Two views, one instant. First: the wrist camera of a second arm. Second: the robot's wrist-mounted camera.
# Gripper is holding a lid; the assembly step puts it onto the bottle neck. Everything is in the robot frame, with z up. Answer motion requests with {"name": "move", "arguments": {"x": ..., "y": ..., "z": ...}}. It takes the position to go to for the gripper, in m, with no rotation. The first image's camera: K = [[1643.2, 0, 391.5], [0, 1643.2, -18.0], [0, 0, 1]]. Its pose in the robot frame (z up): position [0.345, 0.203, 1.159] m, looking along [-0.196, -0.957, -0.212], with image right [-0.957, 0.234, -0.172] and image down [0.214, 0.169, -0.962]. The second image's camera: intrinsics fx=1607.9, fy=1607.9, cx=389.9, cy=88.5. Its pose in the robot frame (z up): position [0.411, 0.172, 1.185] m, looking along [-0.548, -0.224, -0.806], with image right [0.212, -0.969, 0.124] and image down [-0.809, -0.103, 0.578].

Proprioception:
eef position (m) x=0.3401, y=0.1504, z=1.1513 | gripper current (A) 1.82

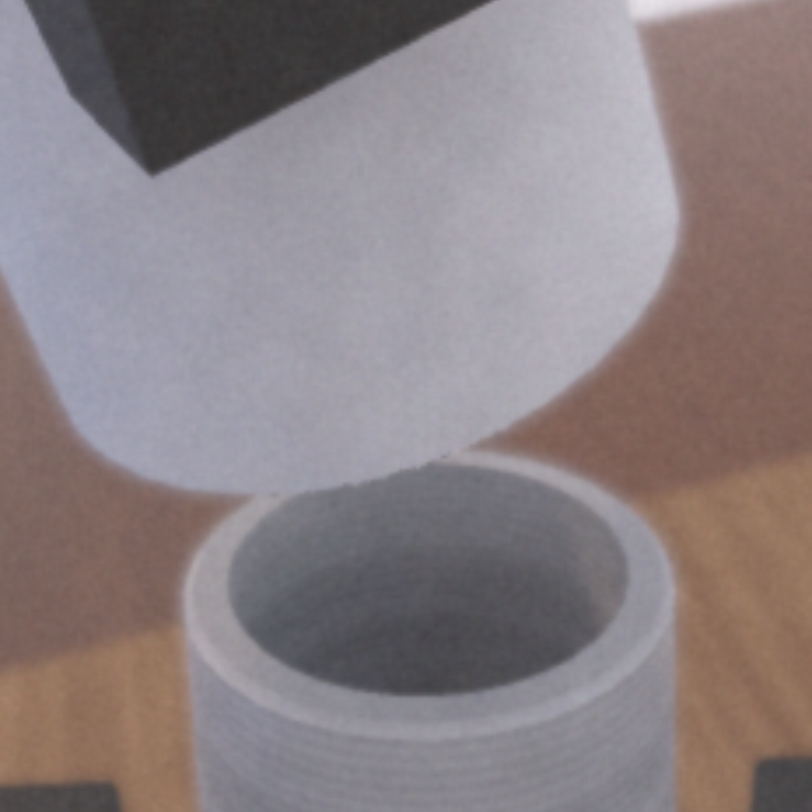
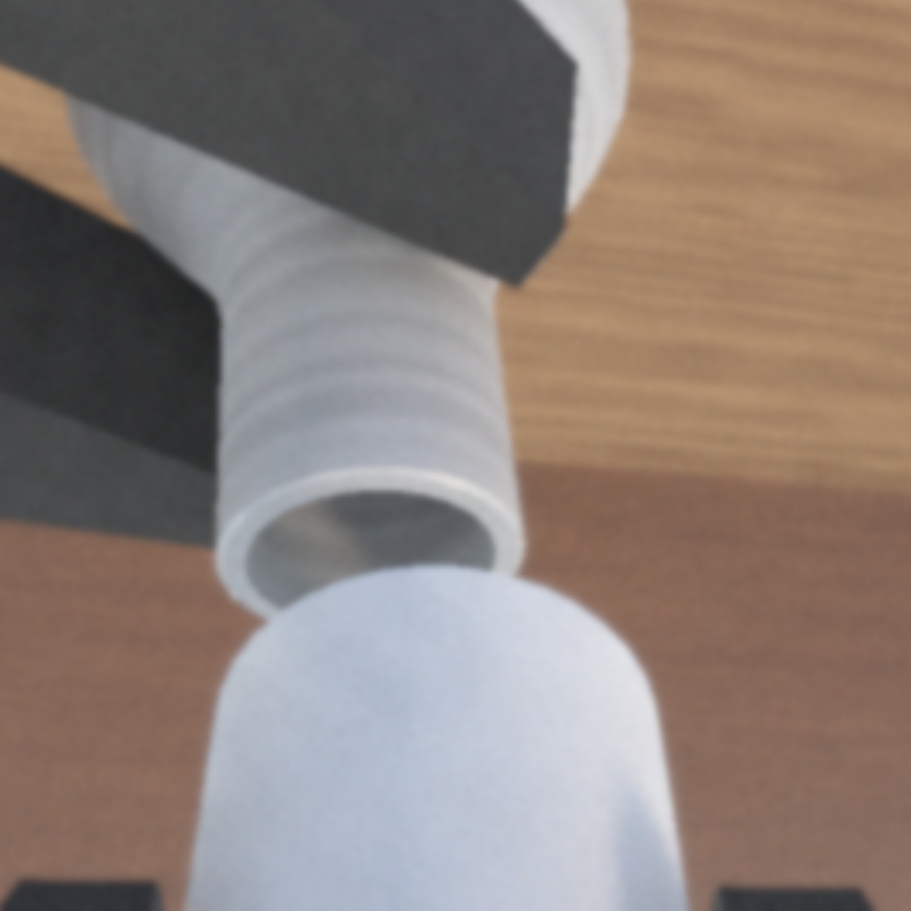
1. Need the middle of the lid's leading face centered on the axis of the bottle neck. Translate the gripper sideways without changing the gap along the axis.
{"name": "move", "arguments": {"x": 0.3388, "y": 0.1531, "z": 1.1510}}
